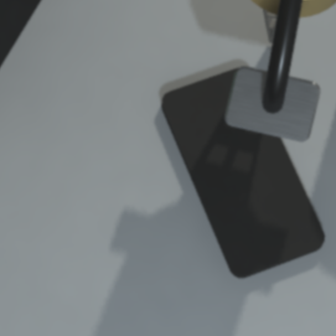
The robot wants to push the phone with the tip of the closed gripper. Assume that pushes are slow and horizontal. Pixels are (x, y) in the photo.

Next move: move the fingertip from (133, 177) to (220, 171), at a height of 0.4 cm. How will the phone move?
It slides along with almost no turn.
